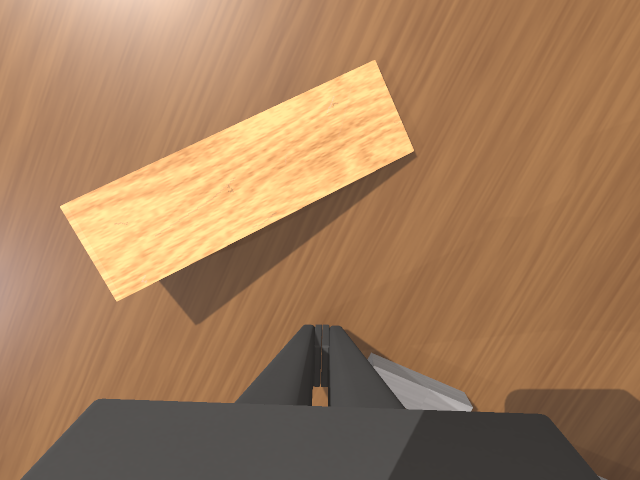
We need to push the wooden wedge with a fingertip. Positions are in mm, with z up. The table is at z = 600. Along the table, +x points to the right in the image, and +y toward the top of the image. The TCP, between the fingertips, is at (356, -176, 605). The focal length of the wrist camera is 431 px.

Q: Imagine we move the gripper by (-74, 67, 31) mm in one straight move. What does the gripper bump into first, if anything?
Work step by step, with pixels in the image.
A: Path of the gripper's tip: (321, 342) to (29, 148)
Height above the table: 5 mm to 36 mm
After 42 mm, a finger hits the wooden wedge at (199, 259).
Answer: The wooden wedge
